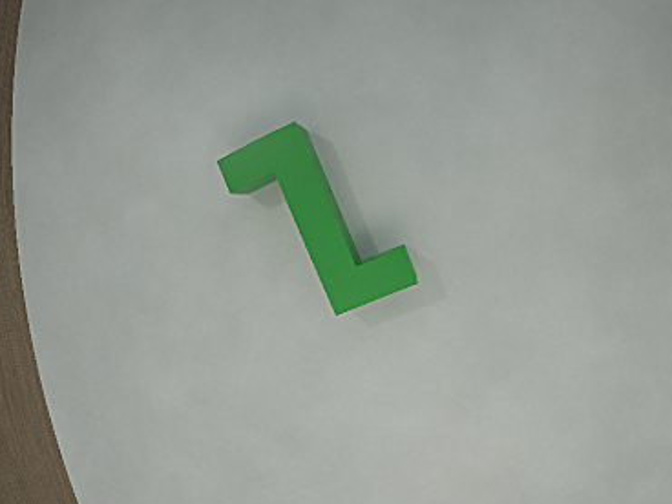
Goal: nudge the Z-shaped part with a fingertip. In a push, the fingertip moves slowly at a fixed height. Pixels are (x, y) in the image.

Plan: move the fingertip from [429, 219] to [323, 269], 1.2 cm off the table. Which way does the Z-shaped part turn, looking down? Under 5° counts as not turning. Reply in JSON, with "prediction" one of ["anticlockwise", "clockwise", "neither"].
{"prediction": "clockwise"}
